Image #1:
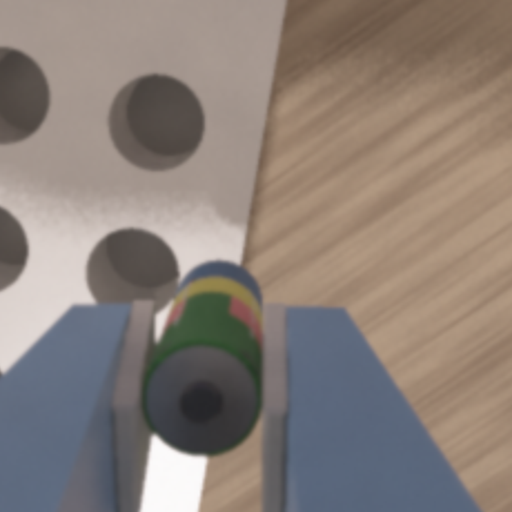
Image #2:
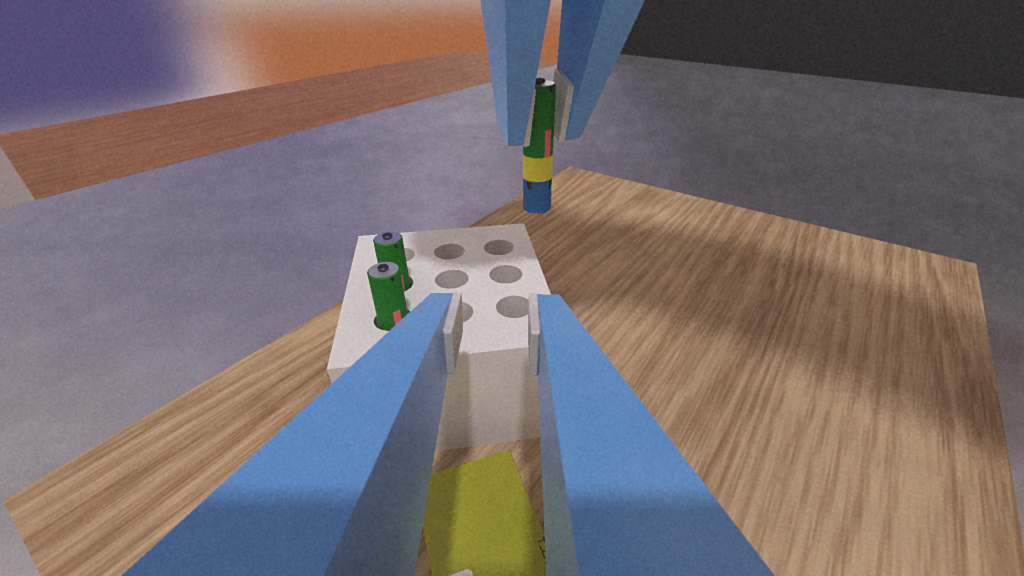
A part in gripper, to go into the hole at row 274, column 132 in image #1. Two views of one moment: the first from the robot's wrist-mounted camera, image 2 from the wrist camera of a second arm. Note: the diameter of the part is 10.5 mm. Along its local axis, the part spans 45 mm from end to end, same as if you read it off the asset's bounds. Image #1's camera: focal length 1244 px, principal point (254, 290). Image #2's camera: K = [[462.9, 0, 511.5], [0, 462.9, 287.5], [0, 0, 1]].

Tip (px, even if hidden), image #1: (219, 302)
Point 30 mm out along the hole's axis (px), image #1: (105, 321)
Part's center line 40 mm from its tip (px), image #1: (203, 388)
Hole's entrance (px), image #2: (505, 274)
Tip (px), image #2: (536, 208)
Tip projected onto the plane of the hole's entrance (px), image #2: (535, 266)
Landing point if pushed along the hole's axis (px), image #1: (225, 264)

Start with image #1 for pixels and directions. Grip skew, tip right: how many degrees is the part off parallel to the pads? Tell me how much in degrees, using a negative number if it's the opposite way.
0

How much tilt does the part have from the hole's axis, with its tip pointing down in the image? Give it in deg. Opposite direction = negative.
1

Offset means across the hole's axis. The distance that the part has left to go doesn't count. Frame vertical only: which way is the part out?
Toward the top

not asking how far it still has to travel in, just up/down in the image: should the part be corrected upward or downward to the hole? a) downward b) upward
a

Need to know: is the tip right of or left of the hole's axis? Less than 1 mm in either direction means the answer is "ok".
Right

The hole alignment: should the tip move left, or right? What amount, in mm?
Left, 13 mm
